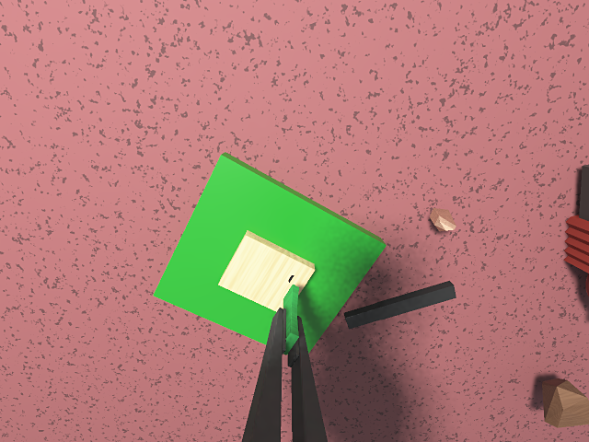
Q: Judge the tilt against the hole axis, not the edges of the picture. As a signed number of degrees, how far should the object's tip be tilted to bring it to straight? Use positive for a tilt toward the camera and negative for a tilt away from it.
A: +1.5°

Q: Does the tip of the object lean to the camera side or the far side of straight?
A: It leans to the far side, by 1.5°.

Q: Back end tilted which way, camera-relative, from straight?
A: Toward the camera.

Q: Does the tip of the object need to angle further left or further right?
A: Further left

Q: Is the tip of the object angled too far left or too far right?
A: Too far right

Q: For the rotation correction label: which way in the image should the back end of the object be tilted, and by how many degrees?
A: Right, 2.3°

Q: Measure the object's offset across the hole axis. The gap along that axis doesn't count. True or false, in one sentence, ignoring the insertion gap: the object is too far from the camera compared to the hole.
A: False, it is not too far from the camera.

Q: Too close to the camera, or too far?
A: Too close.
